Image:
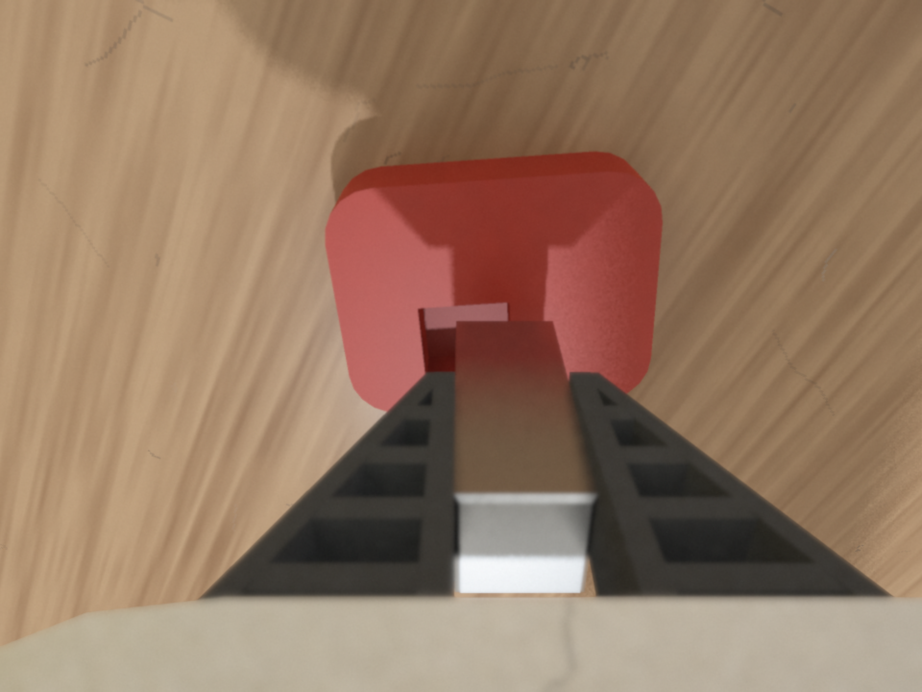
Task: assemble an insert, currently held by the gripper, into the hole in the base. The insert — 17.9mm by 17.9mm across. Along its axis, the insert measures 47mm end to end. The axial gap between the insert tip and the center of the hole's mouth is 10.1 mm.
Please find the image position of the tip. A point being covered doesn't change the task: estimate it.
(502, 360)
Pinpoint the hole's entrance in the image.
(466, 345)
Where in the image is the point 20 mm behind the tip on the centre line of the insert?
(509, 423)
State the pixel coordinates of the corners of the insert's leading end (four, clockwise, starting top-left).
(460, 322), (547, 322), (542, 395), (460, 395)
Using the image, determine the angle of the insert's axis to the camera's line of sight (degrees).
32 degrees
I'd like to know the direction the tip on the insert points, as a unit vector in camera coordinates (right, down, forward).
[0.00, -0.50, 0.87]
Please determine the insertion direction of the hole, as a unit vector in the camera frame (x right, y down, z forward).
[0.00, -0.49, 0.87]
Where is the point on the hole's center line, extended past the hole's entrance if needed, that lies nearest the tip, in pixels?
(466, 371)
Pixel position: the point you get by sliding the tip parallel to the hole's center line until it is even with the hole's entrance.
(500, 335)
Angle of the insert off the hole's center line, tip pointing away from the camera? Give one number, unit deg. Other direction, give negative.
0
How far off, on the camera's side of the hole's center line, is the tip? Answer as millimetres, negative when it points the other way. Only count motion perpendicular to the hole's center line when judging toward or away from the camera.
+2.0
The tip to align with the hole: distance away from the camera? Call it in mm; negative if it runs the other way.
+2.0
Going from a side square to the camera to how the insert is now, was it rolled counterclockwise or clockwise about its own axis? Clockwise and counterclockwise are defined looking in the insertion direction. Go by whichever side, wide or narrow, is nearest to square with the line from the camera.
Clockwise
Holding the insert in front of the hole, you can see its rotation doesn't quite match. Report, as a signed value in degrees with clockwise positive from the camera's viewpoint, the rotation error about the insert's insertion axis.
+4 degrees
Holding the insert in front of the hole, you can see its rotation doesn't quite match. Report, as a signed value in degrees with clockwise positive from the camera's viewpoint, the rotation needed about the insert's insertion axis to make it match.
-4 degrees
